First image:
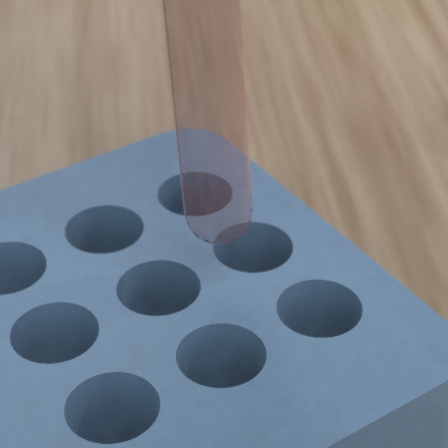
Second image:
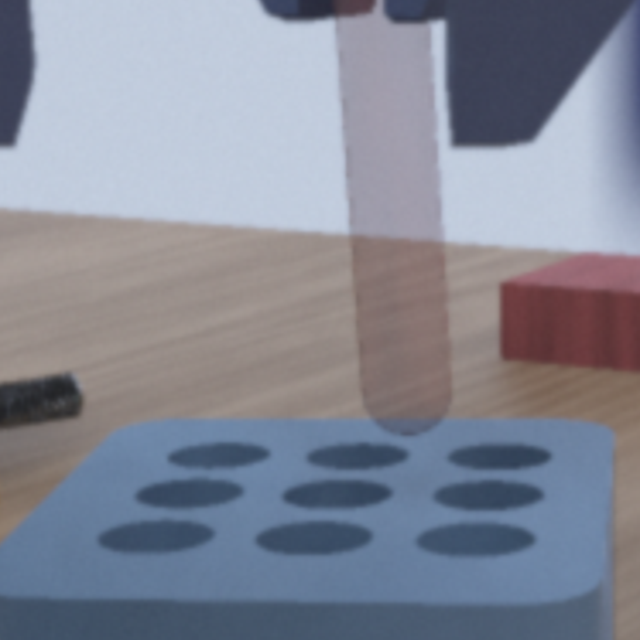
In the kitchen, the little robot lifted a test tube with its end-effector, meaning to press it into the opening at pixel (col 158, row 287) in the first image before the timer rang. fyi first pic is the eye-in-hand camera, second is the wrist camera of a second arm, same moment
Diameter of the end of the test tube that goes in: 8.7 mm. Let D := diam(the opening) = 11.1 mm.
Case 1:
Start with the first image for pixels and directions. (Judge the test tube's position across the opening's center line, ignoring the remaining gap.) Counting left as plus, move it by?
8 mm

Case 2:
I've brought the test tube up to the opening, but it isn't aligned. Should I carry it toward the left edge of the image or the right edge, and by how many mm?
The left edge, 8 mm

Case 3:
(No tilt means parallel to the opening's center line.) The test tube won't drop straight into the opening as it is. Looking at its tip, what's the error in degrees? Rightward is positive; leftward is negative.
+3°

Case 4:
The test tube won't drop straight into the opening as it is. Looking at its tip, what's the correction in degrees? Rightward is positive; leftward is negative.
-3°

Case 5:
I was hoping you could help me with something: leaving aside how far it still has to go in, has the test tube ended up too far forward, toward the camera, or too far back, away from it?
back

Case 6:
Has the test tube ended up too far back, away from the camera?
Yes

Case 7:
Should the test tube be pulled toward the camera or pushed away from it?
pulled
